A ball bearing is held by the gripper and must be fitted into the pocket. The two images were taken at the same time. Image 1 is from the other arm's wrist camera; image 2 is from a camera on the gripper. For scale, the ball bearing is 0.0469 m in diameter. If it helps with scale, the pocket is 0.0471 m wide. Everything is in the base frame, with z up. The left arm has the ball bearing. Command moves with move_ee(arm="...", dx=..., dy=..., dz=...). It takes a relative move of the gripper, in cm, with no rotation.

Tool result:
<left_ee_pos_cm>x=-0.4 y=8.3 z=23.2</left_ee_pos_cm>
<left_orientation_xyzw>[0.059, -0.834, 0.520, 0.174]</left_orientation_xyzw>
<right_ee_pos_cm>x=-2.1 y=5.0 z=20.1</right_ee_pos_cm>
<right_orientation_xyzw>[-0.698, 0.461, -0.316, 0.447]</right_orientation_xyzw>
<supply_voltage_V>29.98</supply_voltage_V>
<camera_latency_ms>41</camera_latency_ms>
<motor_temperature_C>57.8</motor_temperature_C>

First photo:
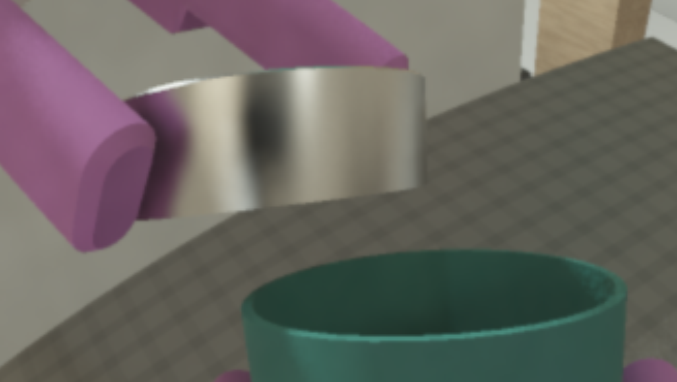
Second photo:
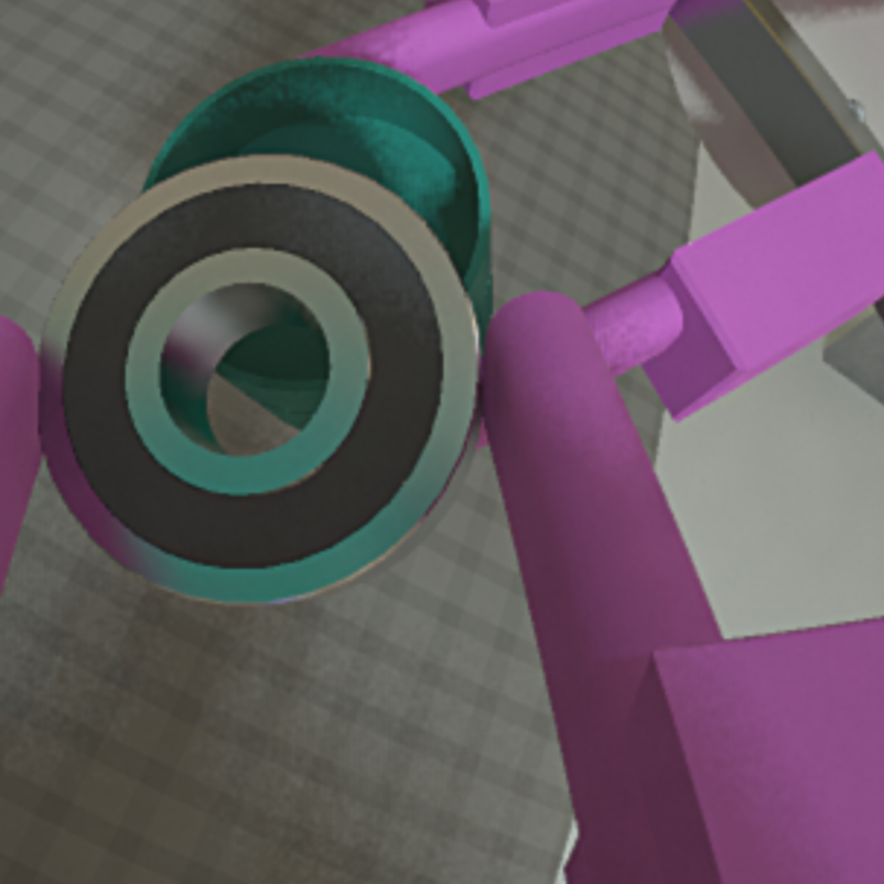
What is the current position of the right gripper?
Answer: x=-2.1 y=5.0 z=20.1

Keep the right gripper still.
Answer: move_ee(arm="right", dx=0.0, dy=0.0, dz=0.0)
